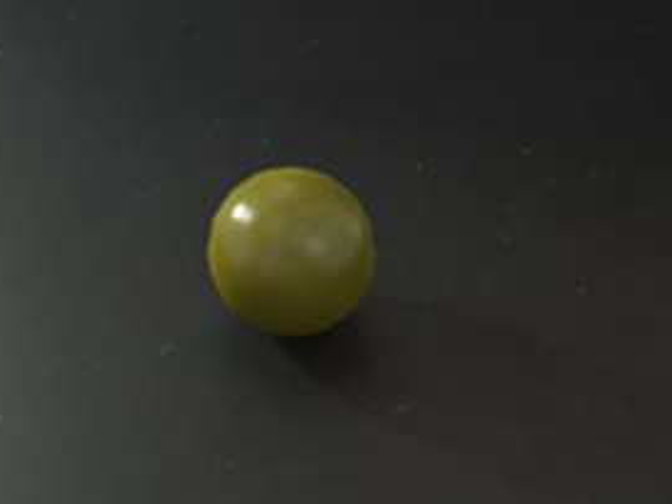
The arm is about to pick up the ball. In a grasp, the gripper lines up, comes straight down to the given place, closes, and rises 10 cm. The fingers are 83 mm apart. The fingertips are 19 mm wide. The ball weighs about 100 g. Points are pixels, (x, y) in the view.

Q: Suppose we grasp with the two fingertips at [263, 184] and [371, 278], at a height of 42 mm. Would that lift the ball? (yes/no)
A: yes
